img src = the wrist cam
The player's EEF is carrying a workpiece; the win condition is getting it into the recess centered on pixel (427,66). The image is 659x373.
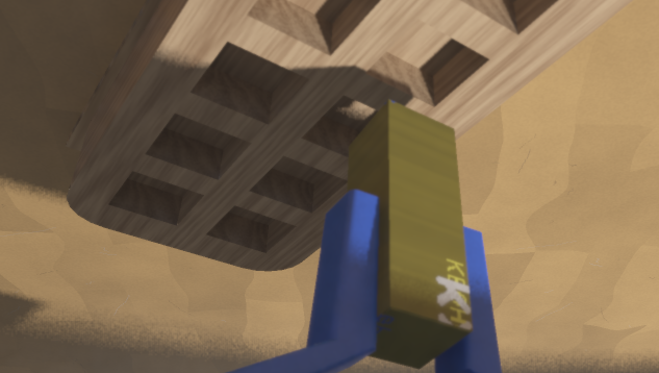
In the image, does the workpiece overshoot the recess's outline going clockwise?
No.

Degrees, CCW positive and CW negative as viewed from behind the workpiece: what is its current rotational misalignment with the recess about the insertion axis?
4°

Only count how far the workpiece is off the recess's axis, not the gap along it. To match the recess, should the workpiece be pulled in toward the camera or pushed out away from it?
Pulled in

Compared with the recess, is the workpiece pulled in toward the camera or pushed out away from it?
Pushed out

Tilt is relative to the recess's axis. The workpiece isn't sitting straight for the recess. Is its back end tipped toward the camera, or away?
Toward

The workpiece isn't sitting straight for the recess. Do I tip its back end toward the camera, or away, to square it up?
Away

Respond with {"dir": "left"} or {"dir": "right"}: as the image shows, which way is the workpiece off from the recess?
{"dir": "left"}

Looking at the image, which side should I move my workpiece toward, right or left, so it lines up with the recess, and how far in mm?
Right, 5 mm

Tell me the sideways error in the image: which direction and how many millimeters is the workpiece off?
Left, 5 mm
